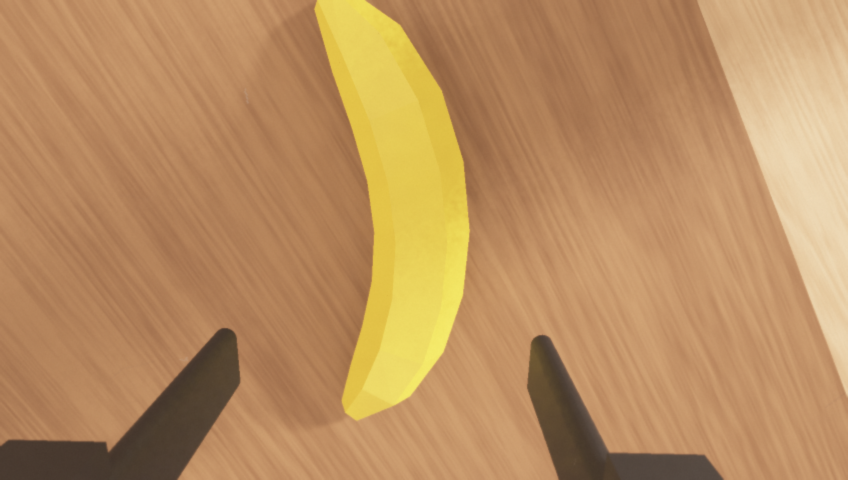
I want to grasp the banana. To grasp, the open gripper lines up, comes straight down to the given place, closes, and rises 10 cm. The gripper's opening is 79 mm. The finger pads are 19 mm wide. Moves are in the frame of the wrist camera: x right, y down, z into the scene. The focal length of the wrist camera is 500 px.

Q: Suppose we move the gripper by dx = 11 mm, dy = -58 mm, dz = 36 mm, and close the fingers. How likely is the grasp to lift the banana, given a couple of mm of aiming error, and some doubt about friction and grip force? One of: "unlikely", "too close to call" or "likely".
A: likely
